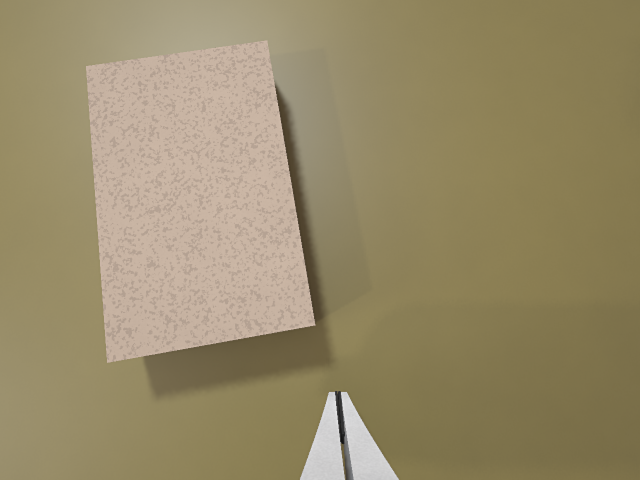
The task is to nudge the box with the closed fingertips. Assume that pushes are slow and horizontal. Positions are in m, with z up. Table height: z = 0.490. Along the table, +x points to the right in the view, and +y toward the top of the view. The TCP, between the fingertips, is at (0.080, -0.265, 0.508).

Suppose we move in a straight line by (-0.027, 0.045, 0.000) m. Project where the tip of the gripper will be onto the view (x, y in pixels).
(272, 282)

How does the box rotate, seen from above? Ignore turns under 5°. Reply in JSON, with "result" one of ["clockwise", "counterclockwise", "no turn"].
{"result": "no turn"}
